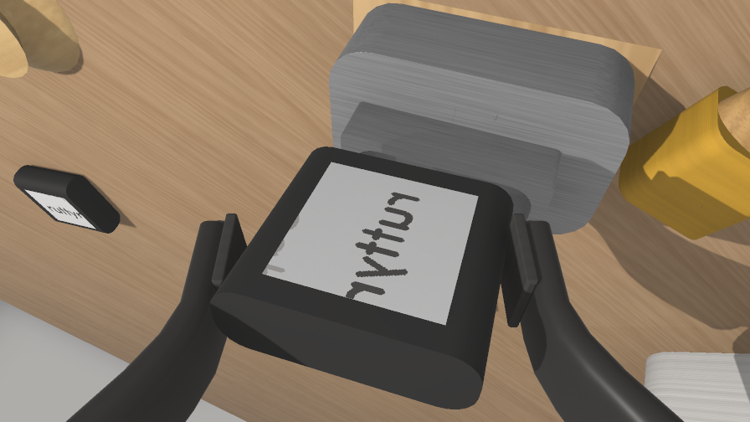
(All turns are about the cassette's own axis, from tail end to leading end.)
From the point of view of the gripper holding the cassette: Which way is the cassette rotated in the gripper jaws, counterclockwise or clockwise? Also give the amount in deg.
clockwise, 3 degrees
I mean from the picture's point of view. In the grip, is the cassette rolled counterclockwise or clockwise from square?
clockwise
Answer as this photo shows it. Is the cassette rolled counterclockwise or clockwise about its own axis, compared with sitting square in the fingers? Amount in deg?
clockwise, 3 degrees
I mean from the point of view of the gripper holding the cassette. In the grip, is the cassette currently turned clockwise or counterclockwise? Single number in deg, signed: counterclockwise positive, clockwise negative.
-3
